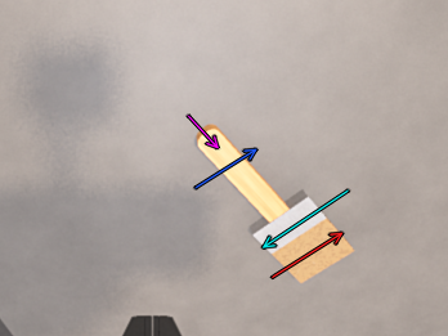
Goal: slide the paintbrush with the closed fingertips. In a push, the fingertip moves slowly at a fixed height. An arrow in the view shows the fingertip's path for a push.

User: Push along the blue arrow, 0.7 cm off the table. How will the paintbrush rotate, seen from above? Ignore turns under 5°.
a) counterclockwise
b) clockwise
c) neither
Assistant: b
